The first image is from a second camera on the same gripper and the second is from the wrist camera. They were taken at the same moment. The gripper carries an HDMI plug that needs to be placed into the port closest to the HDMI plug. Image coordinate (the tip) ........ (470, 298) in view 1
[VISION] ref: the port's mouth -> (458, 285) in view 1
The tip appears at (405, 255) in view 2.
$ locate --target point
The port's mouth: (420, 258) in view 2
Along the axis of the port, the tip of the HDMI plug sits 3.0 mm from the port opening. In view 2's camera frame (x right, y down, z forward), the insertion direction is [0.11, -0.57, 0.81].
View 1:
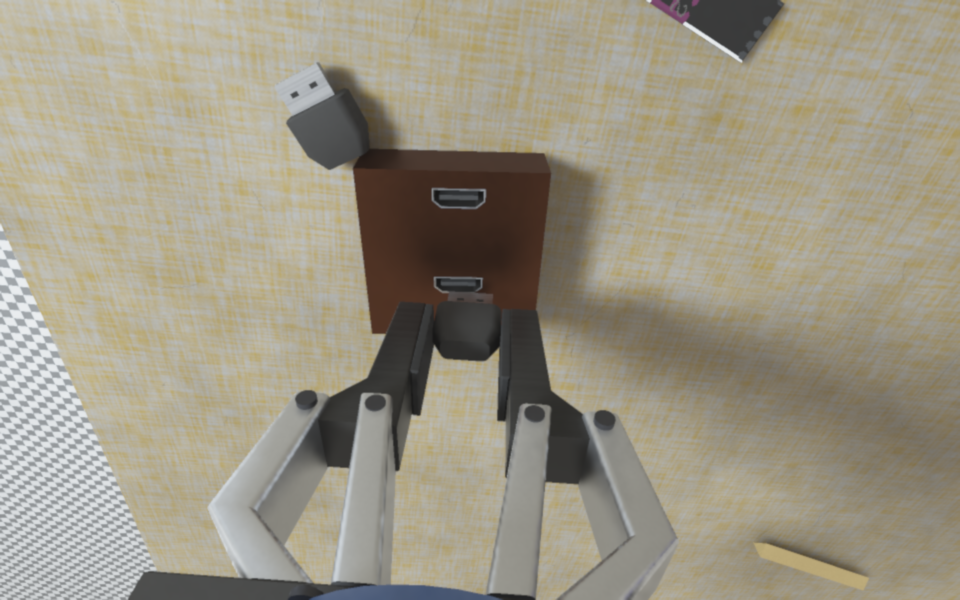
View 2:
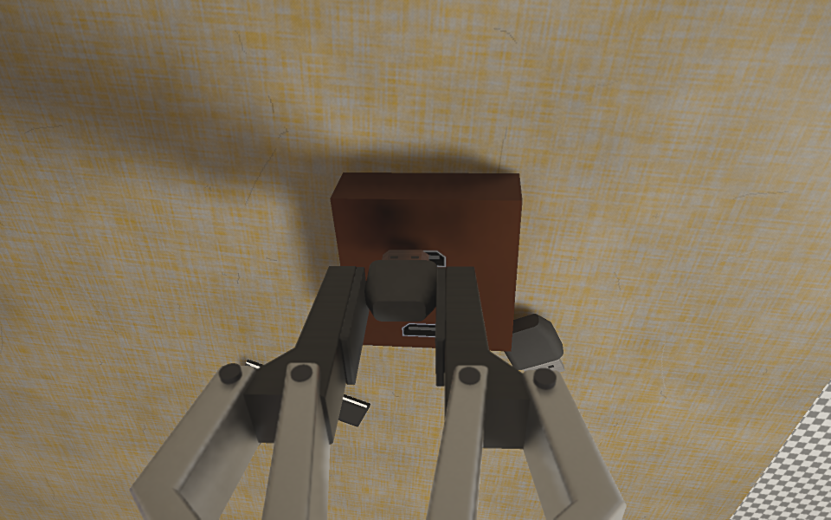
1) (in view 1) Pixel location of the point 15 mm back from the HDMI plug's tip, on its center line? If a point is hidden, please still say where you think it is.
(467, 326)

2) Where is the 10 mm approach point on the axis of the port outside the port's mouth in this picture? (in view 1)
(457, 302)

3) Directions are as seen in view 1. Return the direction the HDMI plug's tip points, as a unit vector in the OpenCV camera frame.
[0.05, -0.57, 0.82]

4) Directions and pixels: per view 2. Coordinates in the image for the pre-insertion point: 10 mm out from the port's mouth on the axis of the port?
(417, 277)

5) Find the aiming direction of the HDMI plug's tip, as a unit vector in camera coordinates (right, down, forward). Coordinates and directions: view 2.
[0.05, -0.57, 0.82]

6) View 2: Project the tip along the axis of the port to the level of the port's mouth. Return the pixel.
(407, 250)

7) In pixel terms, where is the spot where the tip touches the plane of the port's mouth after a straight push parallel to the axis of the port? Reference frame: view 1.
(470, 293)

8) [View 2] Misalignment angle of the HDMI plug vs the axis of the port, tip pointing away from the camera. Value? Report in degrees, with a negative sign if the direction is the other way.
1

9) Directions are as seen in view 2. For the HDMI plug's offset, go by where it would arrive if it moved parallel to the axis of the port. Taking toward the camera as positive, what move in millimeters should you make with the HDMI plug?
-2.0 mm

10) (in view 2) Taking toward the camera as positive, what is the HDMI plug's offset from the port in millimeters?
2.0 mm

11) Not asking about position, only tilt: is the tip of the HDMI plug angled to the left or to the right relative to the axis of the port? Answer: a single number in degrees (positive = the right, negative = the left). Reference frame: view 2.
-3

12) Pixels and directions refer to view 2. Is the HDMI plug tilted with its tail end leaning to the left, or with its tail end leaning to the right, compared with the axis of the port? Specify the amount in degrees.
3° right
